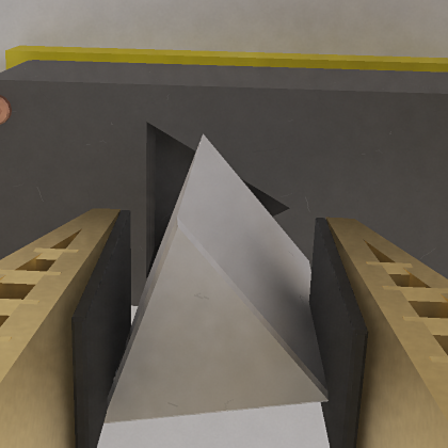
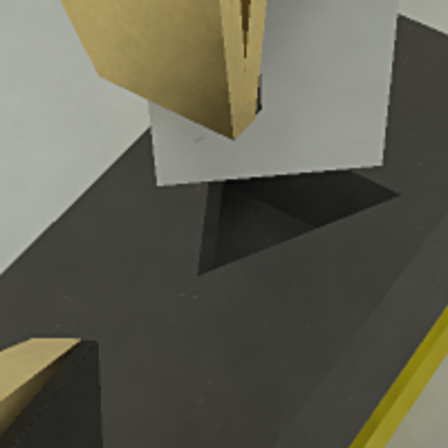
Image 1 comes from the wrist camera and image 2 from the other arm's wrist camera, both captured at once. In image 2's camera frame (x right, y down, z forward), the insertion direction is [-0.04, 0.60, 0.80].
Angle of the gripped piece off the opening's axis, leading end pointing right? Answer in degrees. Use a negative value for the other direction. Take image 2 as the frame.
-1

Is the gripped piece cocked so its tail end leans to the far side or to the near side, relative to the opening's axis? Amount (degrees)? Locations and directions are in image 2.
far side, 1°

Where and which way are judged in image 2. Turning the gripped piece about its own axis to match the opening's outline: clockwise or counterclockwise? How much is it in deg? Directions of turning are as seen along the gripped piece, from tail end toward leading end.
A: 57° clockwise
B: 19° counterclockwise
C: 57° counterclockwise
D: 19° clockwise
B

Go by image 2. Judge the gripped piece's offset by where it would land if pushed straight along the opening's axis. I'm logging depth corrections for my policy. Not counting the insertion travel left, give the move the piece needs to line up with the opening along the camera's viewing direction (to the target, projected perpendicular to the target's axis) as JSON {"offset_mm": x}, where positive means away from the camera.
{"offset_mm": 5.4}

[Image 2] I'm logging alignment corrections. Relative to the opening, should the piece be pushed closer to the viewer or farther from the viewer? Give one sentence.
It should be pushed farther from the viewer.
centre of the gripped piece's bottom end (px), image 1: (219, 226)
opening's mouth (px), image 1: (193, 204)
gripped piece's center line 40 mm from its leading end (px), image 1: (202, 348)
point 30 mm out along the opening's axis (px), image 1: (183, 267)
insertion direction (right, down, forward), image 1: [0.05, -0.28, 0.96]
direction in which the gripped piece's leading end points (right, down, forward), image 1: [0.08, -0.28, 0.96]
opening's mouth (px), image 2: (272, 189)
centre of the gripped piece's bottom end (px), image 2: (262, 132)
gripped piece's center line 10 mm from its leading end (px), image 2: (262, 73)
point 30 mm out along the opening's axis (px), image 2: (268, 25)
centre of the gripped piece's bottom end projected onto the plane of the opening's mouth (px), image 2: (265, 219)
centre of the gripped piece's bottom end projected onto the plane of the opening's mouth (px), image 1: (220, 194)

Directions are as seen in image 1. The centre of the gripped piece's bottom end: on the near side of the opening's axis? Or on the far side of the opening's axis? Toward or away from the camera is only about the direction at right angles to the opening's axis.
near side

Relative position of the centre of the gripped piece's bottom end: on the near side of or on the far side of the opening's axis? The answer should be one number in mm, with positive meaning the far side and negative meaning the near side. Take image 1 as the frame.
-2.5

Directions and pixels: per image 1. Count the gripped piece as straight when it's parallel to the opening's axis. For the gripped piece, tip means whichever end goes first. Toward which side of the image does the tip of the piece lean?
Right

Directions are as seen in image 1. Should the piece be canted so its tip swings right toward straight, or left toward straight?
Left
